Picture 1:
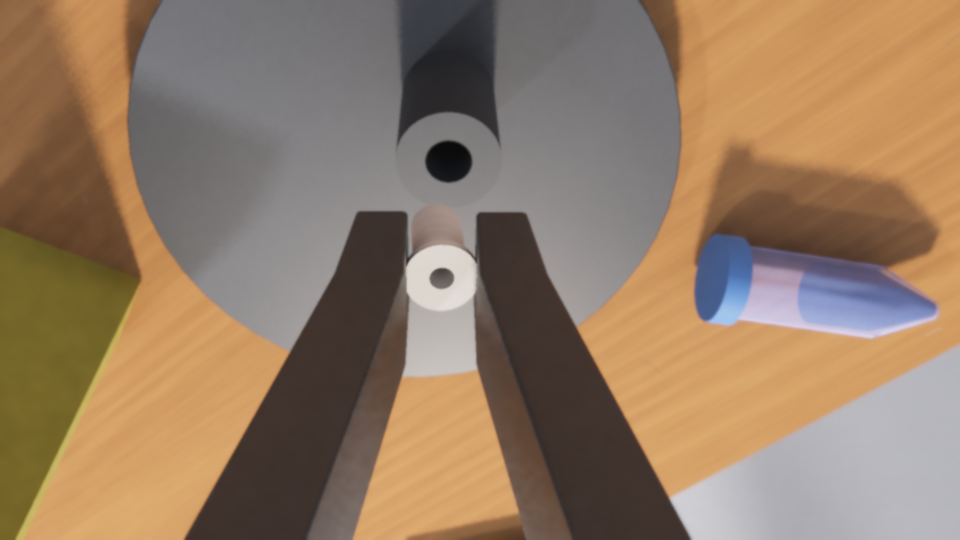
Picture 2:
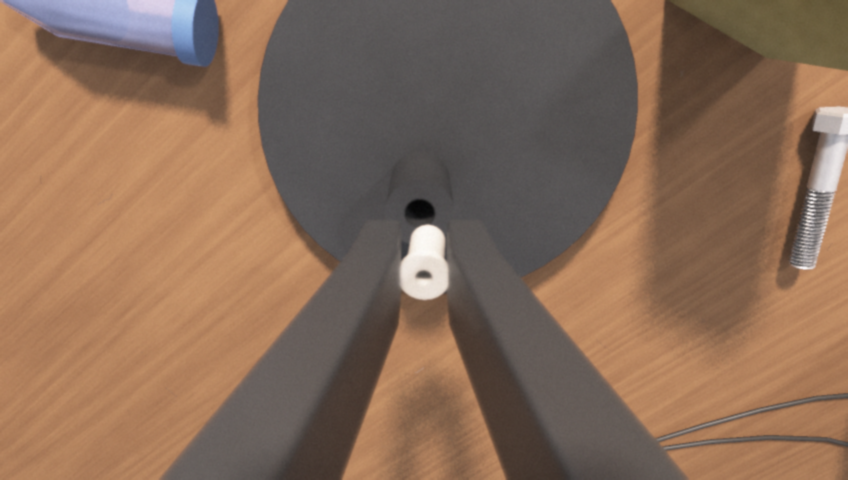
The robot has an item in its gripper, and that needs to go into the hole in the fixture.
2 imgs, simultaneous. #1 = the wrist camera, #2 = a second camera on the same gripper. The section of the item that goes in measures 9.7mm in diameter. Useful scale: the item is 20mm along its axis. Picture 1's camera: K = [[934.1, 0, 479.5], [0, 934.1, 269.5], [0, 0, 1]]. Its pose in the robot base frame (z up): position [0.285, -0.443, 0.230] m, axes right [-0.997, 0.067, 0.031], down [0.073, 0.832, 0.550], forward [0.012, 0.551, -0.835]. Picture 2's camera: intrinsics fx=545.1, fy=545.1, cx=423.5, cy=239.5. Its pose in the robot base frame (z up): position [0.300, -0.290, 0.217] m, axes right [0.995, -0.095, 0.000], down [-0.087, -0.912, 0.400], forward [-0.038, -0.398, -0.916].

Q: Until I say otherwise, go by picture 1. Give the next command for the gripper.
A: Tilt the item's back end 3° left and 4° away from the camera, pivoting on its tip. Shift the item 2.5 mm right and 1.3 mm toward the camera. Then guide it straight in.
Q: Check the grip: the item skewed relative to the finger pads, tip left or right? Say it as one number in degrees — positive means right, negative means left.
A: -3
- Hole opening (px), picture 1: [448, 161]
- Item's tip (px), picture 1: [436, 227]
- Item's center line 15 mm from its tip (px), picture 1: [440, 264]
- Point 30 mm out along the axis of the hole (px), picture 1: [449, 234]
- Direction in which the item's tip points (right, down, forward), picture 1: [-0.09, -0.49, 0.87]
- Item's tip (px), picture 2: [427, 240]
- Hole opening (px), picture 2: [419, 213]
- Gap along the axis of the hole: 25.2 mm
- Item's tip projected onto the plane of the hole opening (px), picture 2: [427, 209]
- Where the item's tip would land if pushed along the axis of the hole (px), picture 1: [437, 167]
